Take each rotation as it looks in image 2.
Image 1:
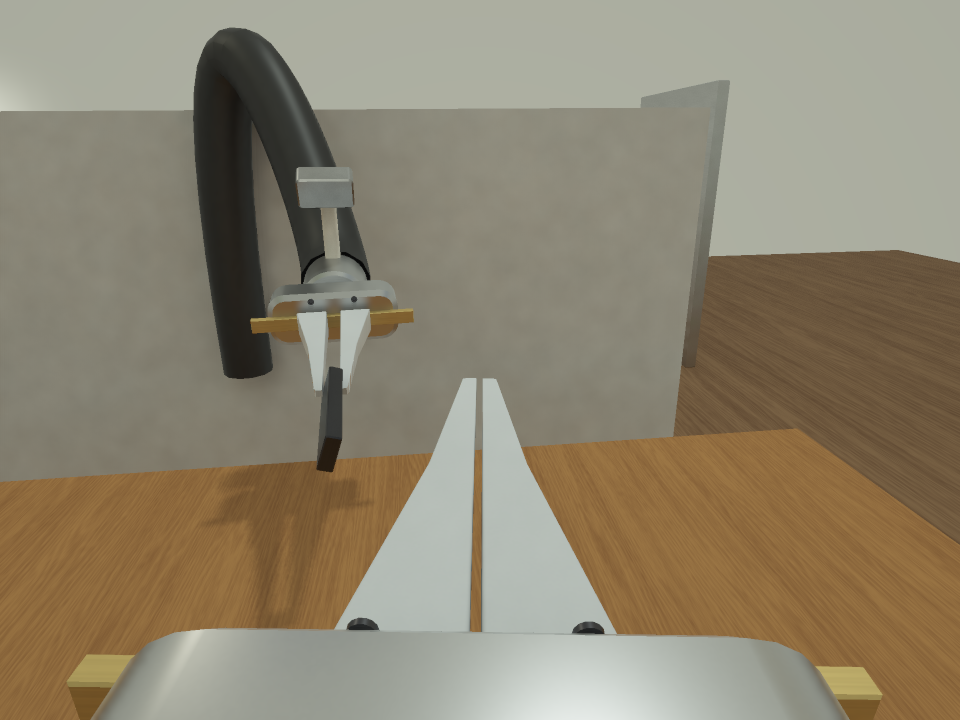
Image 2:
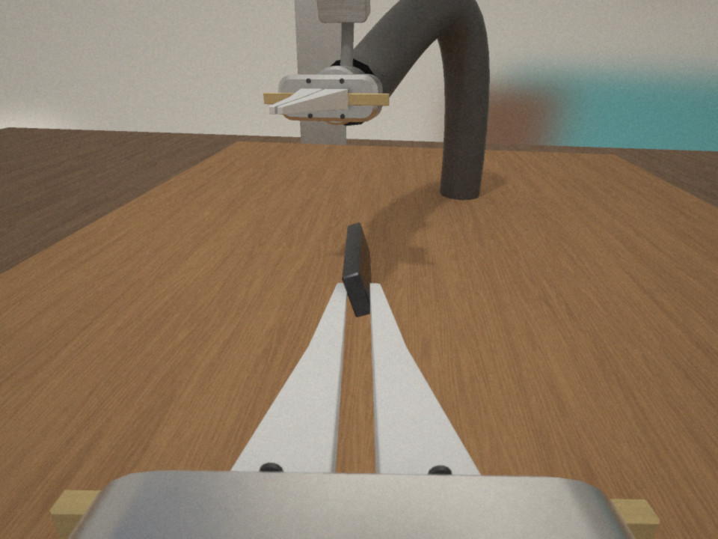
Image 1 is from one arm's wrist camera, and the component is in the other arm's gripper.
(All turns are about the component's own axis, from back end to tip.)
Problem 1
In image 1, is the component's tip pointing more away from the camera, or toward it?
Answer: toward
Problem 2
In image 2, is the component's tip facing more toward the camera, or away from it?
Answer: away
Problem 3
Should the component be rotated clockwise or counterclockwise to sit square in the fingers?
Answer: clockwise
